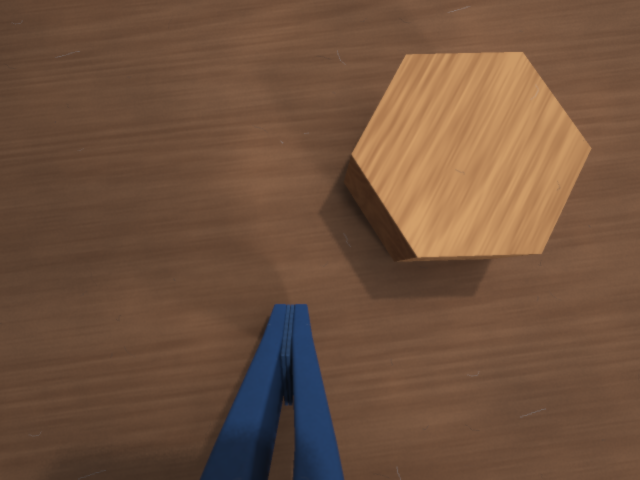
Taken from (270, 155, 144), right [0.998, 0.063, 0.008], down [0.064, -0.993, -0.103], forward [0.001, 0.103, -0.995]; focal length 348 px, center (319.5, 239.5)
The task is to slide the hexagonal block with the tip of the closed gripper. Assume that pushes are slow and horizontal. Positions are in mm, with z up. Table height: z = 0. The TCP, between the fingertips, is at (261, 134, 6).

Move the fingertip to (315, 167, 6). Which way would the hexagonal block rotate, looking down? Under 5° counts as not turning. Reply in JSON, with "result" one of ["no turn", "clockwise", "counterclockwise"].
{"result": "counterclockwise"}
